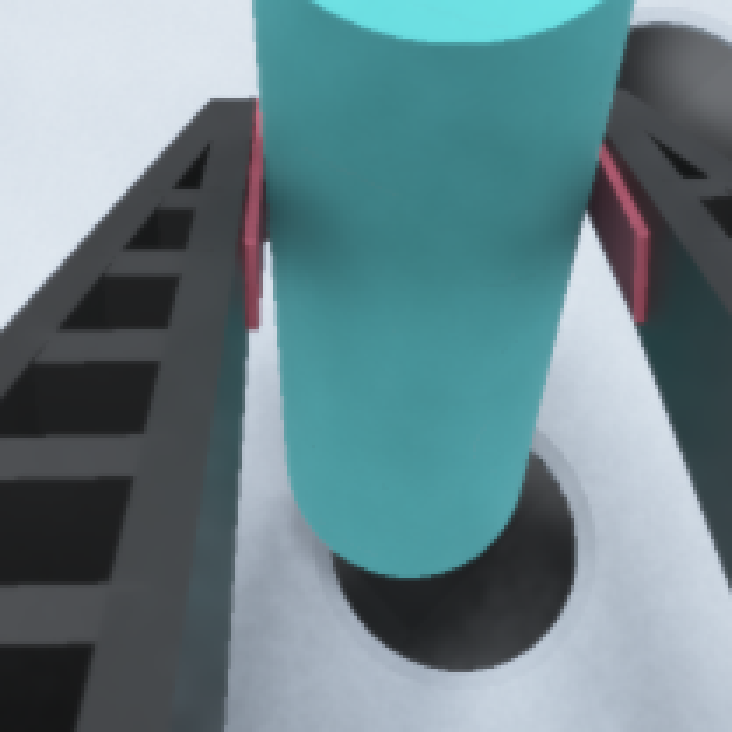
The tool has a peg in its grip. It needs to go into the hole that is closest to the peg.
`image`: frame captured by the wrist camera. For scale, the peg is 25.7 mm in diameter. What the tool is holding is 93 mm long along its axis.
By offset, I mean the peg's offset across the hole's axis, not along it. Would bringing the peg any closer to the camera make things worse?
No
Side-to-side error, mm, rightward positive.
-6 mm
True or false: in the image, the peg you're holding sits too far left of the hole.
True
